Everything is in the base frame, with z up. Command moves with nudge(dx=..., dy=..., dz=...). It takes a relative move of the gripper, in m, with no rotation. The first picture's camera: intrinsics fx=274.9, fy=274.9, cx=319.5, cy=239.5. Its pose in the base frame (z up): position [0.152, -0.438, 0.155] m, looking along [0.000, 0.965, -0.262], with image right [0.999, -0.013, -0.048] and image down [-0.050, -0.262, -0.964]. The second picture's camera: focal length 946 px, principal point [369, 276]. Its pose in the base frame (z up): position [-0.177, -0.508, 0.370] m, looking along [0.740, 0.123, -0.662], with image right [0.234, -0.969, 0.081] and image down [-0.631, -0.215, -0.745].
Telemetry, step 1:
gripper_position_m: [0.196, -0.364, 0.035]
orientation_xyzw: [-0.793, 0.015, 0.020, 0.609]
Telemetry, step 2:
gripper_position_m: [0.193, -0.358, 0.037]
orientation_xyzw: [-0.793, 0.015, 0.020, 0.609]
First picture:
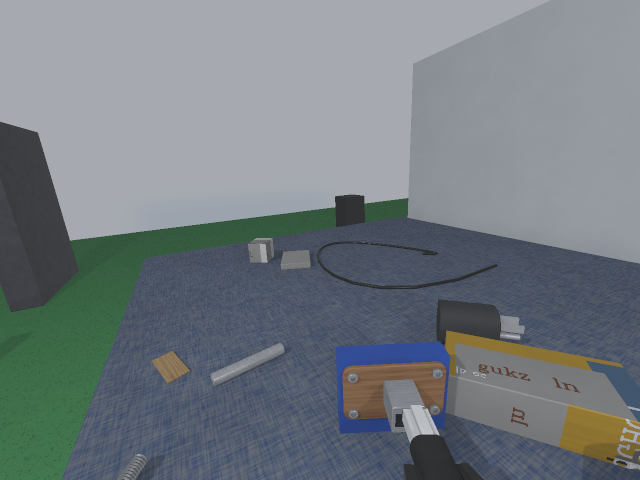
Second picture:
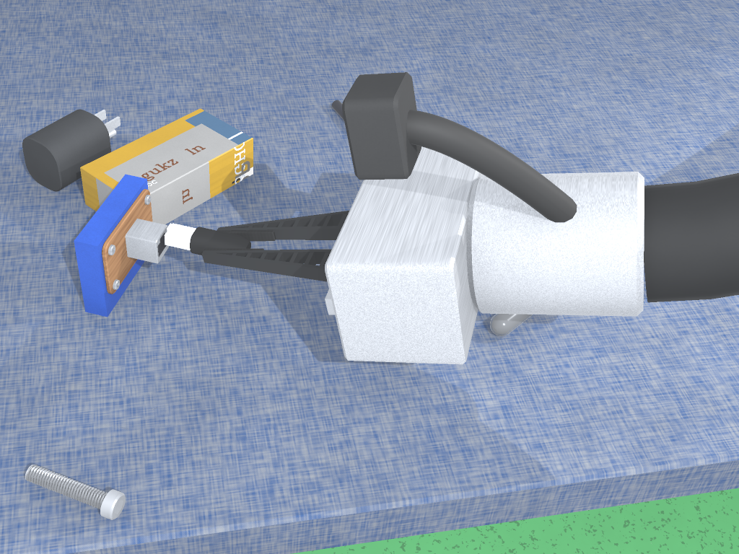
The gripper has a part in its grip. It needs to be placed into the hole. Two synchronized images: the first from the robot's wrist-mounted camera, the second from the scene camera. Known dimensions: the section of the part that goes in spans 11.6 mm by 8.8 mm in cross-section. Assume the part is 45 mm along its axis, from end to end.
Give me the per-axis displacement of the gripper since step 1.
[-0.003, 0.006, 0.002]
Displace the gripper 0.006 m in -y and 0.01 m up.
nudge(dx=0.000, dy=-0.006, dz=0.010)
